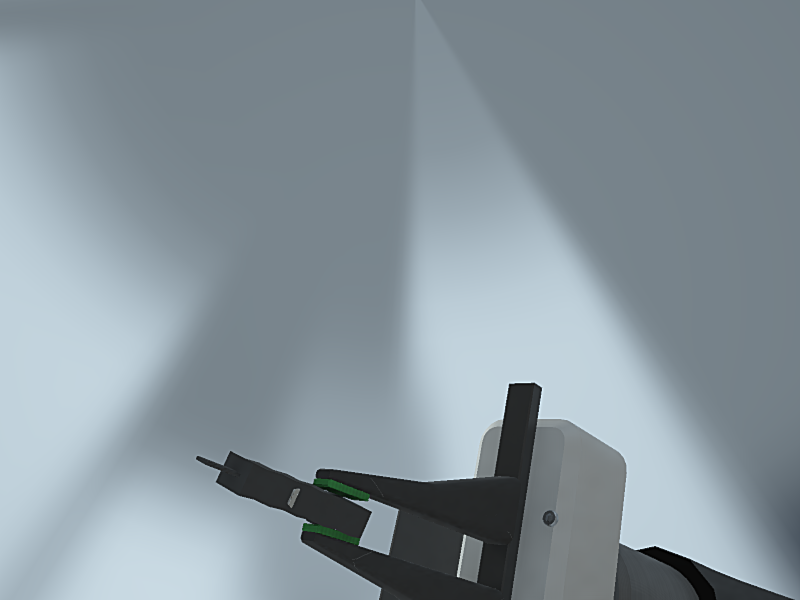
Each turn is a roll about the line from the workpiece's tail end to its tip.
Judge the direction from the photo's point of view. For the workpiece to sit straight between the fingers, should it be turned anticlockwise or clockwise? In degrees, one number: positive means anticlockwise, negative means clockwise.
15
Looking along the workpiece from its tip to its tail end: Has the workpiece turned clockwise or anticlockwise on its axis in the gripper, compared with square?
Clockwise
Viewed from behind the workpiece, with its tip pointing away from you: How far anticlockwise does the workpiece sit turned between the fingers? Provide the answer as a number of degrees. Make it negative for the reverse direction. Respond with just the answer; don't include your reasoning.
15
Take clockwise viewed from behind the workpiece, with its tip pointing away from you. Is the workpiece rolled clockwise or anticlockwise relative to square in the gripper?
Anticlockwise
